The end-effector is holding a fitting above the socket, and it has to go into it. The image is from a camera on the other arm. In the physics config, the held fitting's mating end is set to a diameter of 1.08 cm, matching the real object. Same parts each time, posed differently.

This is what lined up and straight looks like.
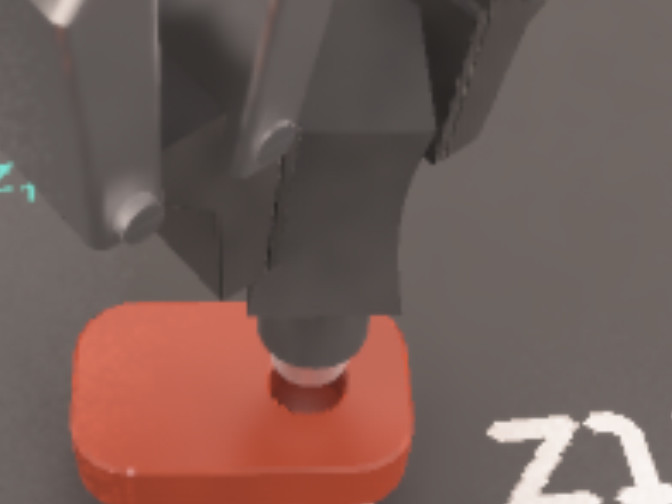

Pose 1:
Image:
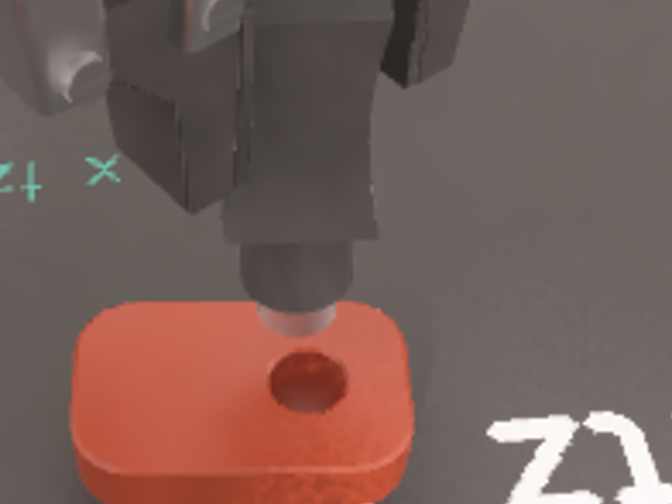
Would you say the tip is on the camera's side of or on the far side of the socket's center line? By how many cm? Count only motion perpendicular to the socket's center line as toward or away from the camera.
0.4 cm to the far side
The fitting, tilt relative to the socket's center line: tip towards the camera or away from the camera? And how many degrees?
5° towards
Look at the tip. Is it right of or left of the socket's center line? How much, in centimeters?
0.2 cm left

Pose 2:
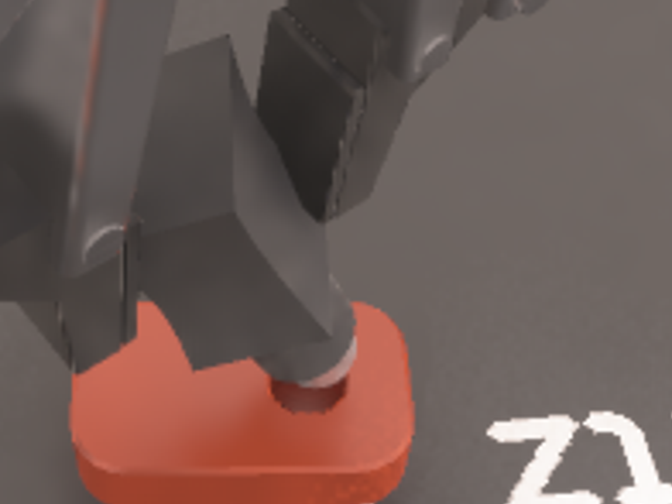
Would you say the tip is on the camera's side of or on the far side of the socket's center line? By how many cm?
0.1 cm to the far side
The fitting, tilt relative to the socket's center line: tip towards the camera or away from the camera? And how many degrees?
12° away
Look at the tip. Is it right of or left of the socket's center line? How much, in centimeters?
0.2 cm right

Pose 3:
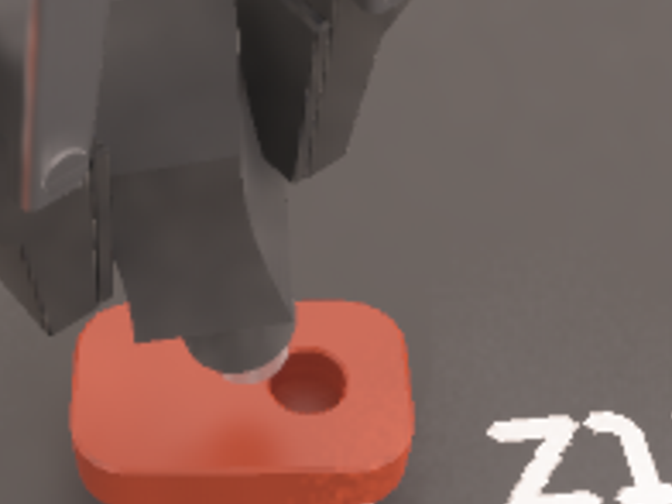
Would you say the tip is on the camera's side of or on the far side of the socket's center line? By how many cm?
0.4 cm to the camera's side
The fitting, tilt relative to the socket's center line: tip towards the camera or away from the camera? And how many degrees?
7° away
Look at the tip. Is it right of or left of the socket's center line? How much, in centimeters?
0.8 cm left

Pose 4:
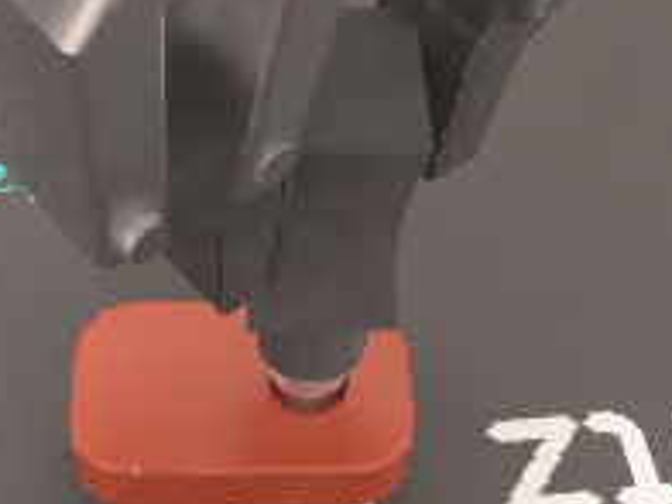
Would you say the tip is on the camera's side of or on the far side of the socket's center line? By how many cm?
0.0 cm
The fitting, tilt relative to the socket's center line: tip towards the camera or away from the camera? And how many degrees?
0°
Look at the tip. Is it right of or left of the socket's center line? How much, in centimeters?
0.0 cm

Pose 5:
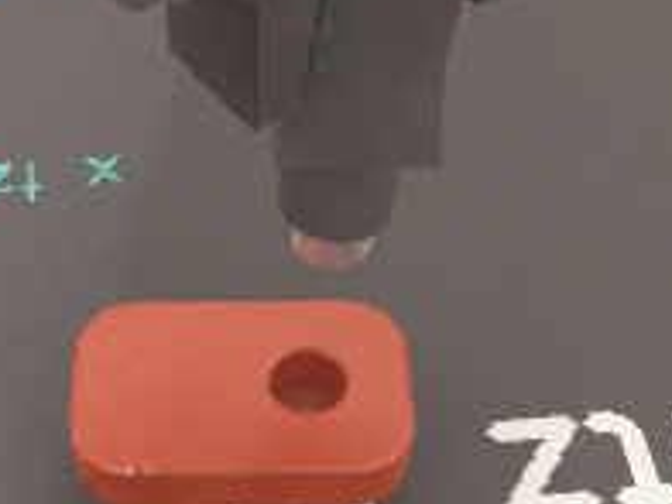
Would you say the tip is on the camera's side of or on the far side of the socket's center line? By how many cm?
0.6 cm to the far side
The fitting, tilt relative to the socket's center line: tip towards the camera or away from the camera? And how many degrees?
2° towards
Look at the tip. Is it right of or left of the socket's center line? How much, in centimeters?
0.1 cm right

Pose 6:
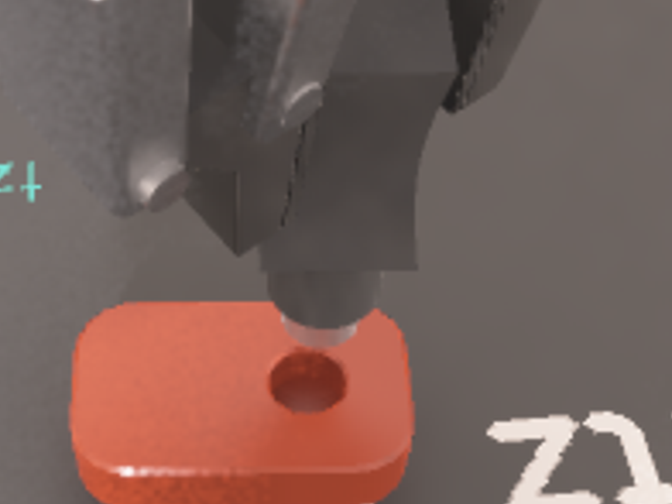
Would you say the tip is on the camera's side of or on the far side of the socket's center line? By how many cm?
0.2 cm to the far side
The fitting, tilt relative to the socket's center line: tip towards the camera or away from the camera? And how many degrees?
0°
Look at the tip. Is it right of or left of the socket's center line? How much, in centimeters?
0.1 cm right

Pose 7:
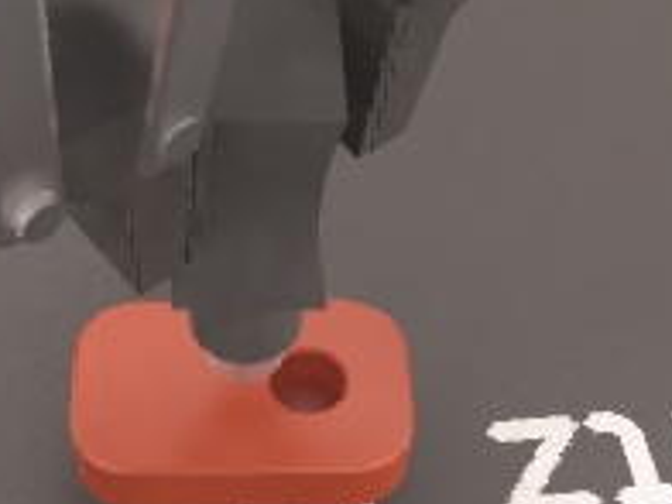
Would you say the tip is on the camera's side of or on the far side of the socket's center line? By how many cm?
0.1 cm to the camera's side
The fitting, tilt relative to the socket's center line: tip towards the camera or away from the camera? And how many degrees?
0°
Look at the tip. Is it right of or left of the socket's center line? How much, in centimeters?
0.9 cm left
